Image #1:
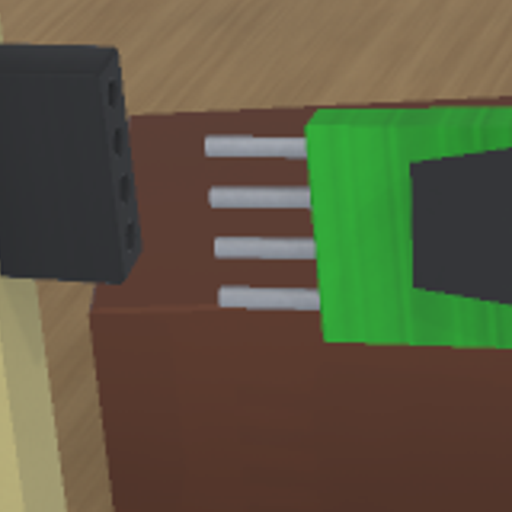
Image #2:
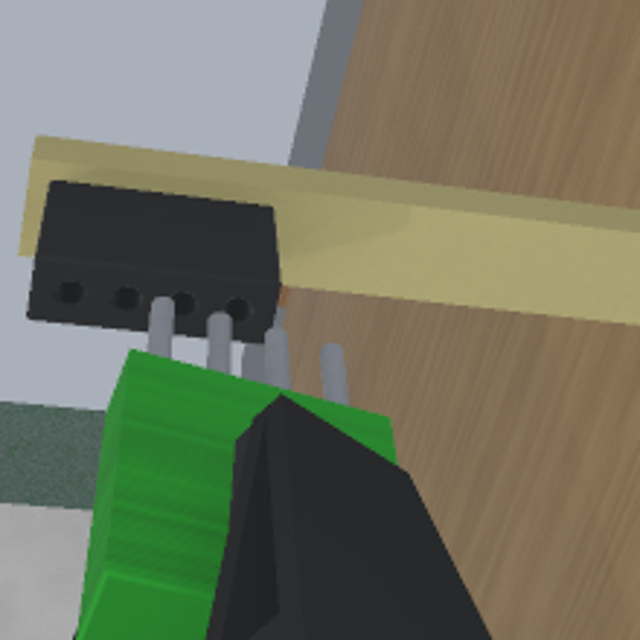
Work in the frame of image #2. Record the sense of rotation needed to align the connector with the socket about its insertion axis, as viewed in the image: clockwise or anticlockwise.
anticlockwise
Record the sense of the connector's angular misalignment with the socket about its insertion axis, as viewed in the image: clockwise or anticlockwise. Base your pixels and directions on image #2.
clockwise
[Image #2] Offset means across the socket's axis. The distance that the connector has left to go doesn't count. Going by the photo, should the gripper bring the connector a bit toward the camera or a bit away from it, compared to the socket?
A bit away from the camera, 3 mm.
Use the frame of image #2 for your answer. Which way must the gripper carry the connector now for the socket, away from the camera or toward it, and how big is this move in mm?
Away from the camera, 3 mm.
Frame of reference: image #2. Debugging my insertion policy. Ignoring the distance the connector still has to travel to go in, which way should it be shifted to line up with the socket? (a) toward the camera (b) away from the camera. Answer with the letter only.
b
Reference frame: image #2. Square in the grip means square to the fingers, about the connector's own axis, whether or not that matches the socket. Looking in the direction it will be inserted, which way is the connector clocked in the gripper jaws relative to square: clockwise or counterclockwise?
Counterclockwise
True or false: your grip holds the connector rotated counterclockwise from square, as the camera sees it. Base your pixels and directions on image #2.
True
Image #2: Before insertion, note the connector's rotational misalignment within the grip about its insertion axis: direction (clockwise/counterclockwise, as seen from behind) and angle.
Counterclockwise, 19°
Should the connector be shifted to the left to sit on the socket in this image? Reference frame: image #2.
Yes
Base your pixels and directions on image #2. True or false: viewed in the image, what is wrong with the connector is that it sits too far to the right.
True
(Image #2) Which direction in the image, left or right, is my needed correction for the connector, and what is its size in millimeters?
Left, 8 mm
